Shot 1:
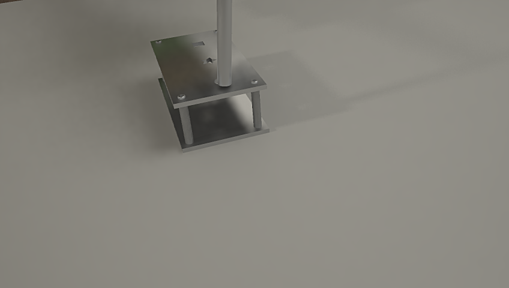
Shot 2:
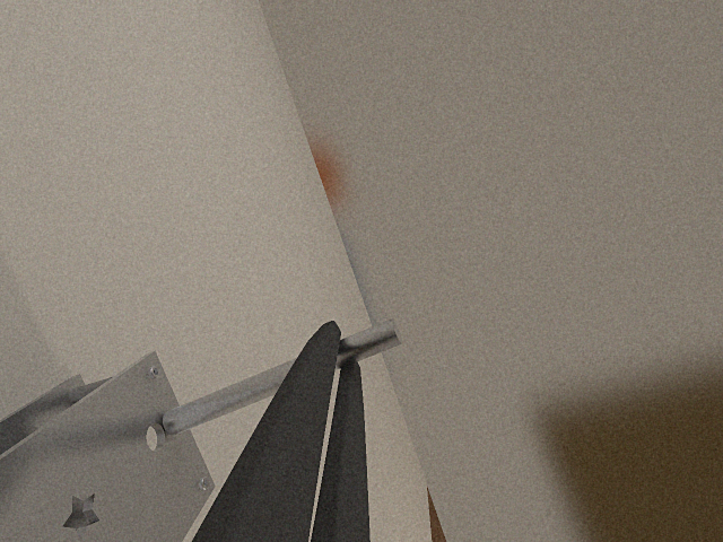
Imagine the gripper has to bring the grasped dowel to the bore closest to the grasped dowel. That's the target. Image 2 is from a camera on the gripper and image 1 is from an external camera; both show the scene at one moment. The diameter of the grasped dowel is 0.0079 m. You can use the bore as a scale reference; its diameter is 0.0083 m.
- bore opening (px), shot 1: [221, 80]
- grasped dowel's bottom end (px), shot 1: [224, 83]
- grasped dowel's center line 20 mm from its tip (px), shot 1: [224, 49]
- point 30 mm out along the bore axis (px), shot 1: [215, 31]
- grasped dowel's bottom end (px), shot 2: [171, 422]
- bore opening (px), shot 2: [156, 437]
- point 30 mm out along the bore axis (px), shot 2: [244, 412]
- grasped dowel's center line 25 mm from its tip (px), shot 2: [237, 395]
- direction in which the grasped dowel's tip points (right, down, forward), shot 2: [-0.90, 0.40, 0.17]
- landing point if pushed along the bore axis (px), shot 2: [167, 423]
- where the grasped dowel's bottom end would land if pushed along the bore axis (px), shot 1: [224, 85]
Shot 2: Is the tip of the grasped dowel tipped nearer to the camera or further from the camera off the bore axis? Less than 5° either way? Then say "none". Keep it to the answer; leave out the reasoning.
none
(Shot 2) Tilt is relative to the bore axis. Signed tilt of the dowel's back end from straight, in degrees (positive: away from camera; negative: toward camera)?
-3.1°
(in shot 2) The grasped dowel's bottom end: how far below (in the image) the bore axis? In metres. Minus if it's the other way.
-0.0030
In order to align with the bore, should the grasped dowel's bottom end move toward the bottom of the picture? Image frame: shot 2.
yes
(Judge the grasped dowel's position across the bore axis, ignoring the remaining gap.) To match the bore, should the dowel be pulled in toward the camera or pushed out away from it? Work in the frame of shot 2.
Pulled in
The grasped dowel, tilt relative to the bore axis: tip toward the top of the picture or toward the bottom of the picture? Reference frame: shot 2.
down
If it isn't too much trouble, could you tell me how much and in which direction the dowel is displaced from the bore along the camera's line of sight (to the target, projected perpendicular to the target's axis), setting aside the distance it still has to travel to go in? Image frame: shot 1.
6.8 mm toward the camera
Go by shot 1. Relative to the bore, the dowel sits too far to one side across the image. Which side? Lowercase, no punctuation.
right
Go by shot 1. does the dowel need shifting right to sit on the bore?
no
